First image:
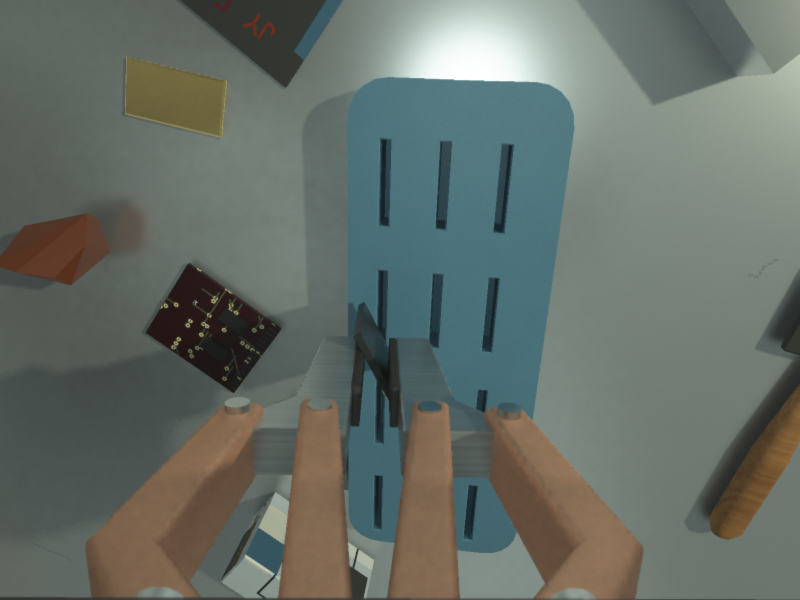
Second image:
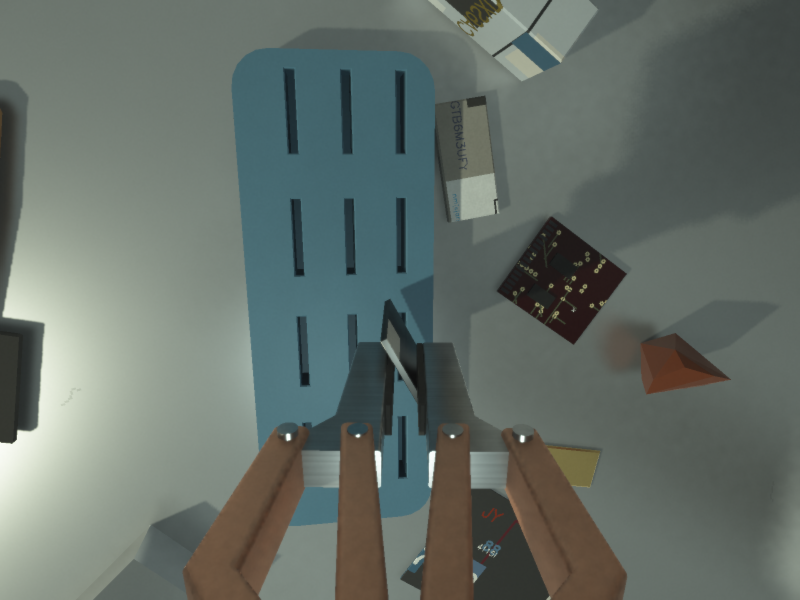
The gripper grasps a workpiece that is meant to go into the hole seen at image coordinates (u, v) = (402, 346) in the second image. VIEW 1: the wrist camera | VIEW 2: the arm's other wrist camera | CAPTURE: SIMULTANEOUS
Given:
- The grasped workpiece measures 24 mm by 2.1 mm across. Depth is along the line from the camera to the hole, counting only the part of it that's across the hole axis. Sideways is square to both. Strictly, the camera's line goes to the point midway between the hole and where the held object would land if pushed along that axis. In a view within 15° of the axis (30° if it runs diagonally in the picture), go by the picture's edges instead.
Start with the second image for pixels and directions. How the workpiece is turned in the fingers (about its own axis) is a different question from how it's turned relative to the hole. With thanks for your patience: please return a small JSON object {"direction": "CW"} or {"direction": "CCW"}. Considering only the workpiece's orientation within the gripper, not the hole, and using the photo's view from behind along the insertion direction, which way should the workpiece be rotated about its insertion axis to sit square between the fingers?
{"direction": "CW"}
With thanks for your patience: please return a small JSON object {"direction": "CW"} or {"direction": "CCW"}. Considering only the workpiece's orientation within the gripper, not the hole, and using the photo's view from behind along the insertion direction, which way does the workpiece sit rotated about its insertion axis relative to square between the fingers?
{"direction": "CCW"}
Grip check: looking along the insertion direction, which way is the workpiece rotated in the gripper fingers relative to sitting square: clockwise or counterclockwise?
Counterclockwise
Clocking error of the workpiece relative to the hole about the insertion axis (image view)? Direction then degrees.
CCW 28 deg
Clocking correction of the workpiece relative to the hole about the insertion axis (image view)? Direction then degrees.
CW 28 deg
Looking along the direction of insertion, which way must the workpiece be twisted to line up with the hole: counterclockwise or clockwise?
clockwise
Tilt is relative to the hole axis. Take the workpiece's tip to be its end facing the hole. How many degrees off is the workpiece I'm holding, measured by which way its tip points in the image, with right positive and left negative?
11°
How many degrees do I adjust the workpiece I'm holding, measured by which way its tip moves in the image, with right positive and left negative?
-11°
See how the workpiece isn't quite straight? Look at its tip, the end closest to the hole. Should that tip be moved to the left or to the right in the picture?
Left
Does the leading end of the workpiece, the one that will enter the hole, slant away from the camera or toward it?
toward
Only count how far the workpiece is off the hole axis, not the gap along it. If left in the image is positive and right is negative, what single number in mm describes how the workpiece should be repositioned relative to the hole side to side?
+3.2 mm
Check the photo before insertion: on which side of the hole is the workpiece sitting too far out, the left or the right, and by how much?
The right, 3.2 mm
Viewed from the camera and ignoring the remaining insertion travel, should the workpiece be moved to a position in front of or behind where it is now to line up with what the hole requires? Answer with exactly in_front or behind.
behind
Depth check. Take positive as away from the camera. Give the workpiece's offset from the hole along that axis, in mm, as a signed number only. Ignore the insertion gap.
-7.1
